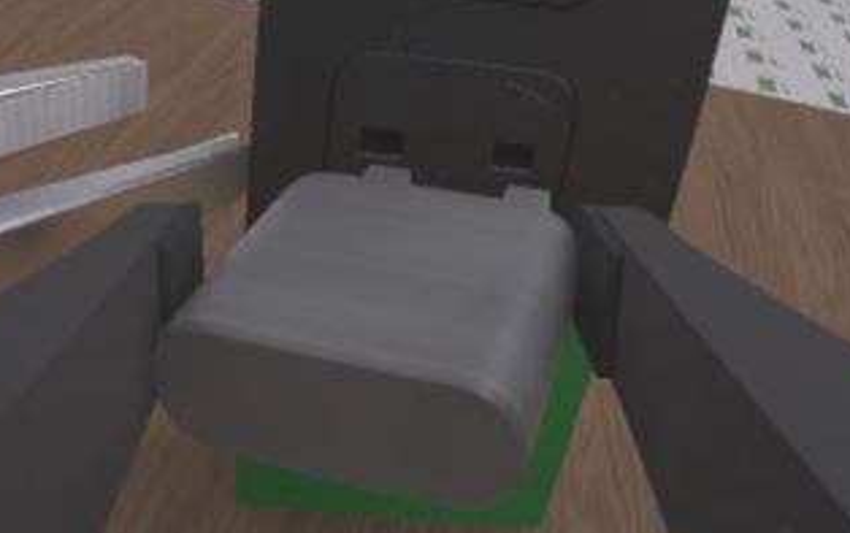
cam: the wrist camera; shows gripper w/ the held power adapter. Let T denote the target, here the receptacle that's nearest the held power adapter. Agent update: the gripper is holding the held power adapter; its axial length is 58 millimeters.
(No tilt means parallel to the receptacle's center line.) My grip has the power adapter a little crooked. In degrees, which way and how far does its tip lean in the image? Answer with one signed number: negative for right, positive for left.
-17°
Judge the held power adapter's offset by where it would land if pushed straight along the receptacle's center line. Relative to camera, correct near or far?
Near
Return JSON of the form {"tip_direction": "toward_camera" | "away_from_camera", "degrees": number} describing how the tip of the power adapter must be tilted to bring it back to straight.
{"tip_direction": "toward_camera", "degrees": 5}
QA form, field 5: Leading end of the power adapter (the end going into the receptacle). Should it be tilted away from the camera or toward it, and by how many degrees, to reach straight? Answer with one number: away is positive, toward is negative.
-5°
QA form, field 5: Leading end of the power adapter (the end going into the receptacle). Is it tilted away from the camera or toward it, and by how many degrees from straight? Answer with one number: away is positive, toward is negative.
5°
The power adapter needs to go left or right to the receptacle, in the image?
Left
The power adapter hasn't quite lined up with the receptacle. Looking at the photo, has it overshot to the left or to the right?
It has overshot to the right.
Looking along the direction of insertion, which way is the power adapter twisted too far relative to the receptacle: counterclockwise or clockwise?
counterclockwise
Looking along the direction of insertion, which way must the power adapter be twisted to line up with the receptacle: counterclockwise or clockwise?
clockwise
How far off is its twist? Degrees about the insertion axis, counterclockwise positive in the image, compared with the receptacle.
+6
